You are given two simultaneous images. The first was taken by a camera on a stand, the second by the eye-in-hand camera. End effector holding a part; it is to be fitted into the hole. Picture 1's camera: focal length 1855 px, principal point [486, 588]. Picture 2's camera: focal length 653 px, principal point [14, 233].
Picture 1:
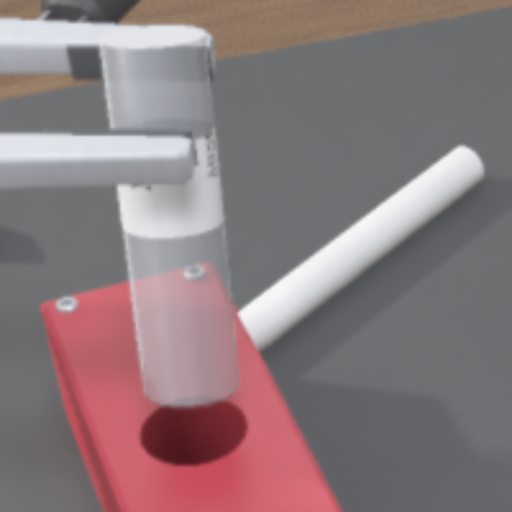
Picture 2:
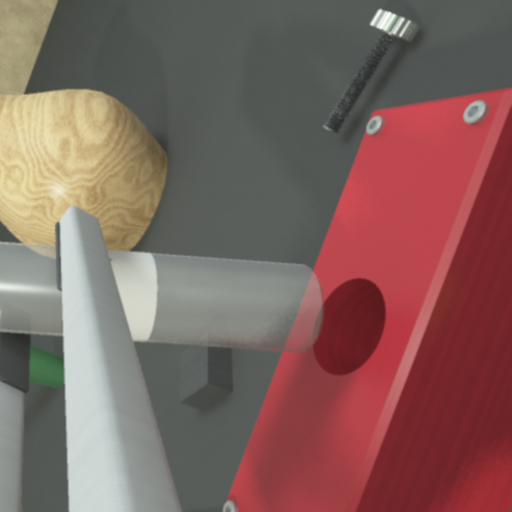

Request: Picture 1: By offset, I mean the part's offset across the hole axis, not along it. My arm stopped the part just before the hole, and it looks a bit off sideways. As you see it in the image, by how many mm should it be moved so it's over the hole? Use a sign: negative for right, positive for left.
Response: +1 mm
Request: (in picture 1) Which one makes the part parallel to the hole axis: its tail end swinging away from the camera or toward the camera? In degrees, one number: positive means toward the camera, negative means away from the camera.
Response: +16
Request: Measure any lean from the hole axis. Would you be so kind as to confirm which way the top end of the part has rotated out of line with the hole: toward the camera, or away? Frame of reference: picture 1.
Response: Away
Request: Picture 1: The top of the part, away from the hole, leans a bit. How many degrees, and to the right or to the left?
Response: 3° to the right
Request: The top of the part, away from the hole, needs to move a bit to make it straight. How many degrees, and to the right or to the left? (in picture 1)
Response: 3° to the left
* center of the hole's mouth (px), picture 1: [193, 430]
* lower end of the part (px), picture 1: [192, 391]
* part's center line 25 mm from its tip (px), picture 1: [179, 277]
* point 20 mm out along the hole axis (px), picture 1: [180, 356]
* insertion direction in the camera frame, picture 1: [0.03, 0.70, 0.71]
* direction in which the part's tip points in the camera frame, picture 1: [0.03, 0.88, 0.48]
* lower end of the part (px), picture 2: [304, 308]
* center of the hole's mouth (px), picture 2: [346, 326]
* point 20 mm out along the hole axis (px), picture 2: [270, 298]
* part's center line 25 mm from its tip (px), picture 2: [196, 300]
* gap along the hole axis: 11 mm
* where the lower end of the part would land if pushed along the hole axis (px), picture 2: [344, 323]
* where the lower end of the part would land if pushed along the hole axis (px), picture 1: [199, 430]
